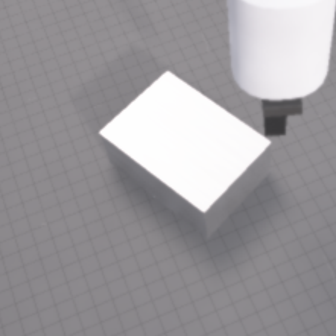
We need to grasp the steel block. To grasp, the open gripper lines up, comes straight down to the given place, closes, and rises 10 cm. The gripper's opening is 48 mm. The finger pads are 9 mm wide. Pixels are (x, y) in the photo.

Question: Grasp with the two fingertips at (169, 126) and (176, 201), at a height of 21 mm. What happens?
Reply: A finger hits the steel block on the way in.
